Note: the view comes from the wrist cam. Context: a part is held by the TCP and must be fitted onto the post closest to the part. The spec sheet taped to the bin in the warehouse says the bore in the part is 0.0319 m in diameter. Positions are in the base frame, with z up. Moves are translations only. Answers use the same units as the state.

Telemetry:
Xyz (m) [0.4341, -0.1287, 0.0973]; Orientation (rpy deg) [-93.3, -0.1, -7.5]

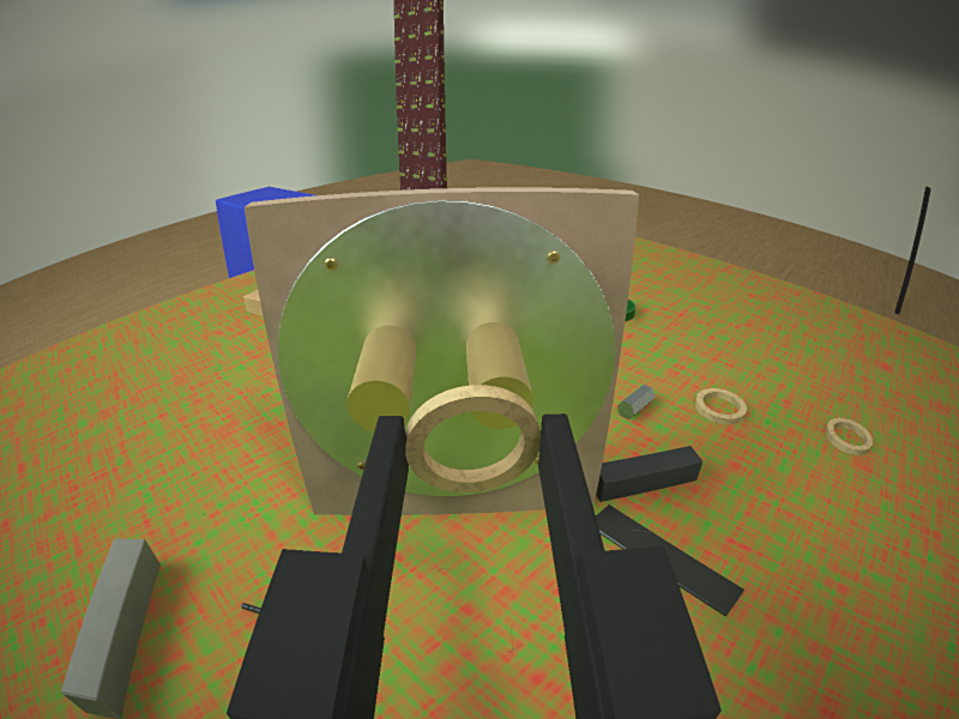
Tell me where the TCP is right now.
[0.4341, -0.1287, 0.0973]
